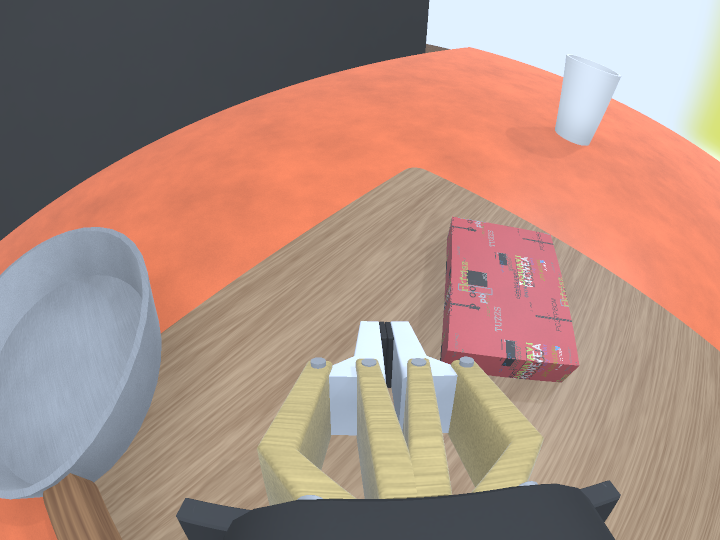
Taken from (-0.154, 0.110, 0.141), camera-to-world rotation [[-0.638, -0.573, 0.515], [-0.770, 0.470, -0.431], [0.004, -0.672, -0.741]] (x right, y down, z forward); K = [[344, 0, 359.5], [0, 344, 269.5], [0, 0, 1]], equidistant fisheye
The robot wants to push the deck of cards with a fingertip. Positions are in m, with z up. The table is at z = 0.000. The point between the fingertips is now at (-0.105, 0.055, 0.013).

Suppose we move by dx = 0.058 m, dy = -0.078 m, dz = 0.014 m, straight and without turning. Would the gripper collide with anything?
No.

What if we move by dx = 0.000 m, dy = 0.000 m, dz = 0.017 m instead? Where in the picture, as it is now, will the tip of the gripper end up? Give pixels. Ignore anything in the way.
(386, 324)
